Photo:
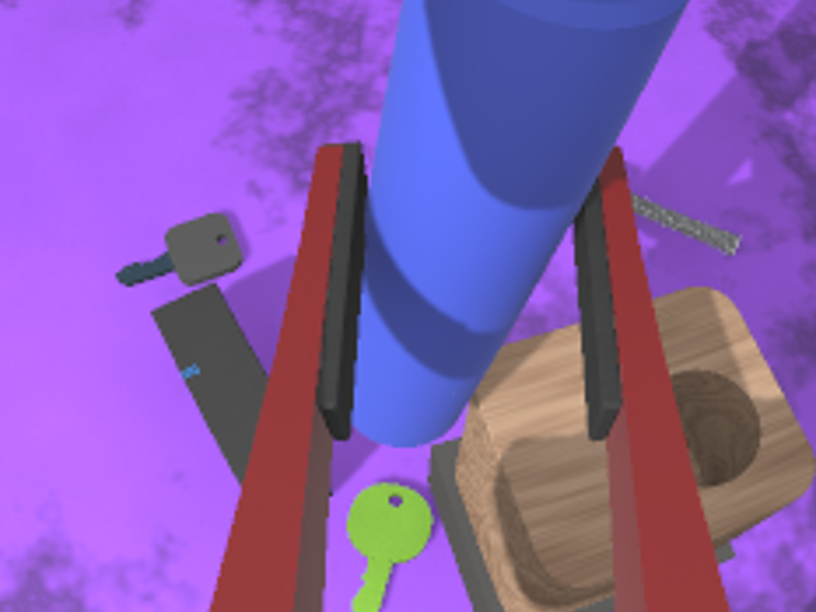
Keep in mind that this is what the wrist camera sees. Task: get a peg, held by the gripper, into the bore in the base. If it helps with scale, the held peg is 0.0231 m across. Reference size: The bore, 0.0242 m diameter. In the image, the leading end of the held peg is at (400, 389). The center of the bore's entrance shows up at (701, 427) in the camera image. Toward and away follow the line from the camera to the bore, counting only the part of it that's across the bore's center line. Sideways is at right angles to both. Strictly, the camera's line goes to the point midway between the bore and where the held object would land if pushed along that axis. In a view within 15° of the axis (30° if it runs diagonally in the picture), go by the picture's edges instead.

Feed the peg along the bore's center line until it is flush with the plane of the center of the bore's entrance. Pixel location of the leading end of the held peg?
(400, 396)
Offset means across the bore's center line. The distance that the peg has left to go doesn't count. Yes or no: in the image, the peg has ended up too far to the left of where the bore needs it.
Yes
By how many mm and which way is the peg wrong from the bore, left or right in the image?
52.9 mm left
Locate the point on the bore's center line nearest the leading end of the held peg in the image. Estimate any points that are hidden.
(707, 420)
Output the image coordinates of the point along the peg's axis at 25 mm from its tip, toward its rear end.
(420, 336)
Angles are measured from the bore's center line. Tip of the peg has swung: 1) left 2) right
1
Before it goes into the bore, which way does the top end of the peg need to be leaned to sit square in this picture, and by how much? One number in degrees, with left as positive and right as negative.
6.6°
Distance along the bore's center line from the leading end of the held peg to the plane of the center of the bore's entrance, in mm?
3.8 mm
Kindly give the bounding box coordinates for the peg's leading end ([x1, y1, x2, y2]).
[343, 337, 457, 442]
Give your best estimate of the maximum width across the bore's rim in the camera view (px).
124
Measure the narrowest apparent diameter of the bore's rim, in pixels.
115
